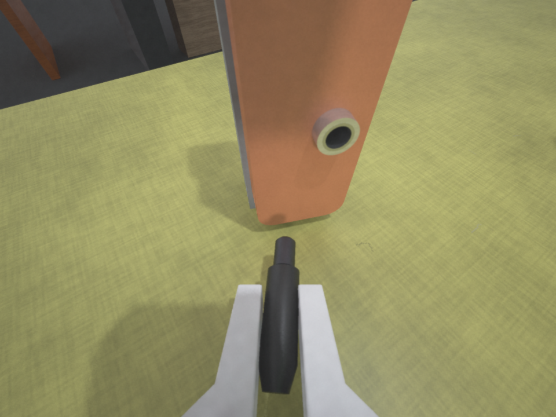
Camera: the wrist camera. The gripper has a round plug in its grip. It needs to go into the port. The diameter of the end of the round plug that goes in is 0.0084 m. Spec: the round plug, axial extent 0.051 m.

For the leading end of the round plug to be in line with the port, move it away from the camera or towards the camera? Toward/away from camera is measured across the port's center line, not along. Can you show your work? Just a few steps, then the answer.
Tip at [285, 240], port at [338, 137]
Gap along the axis ≈ 12.3 mm
Pushed straight in, it lands at [279, 216]
Its miss has a component of 49.7 px away from the camera
Scale that way ≈ 1.63 px/mm
Offset = 49.7 / 1.63 = 30.5 mm
So: Towards
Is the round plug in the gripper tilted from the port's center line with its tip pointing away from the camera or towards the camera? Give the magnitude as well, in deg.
Away, 8°
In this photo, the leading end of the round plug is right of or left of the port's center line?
Left
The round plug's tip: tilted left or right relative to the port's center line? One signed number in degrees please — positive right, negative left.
15
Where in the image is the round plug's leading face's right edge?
[292, 239]
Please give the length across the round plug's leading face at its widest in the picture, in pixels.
14 px
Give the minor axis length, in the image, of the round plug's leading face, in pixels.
7 px
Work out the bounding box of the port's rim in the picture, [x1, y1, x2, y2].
[325, 126, 351, 148]
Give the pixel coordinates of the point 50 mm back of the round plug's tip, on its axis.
[276, 387]
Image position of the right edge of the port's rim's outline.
[351, 132]
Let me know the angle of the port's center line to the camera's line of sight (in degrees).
45°
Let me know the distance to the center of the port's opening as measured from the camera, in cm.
8.7 cm
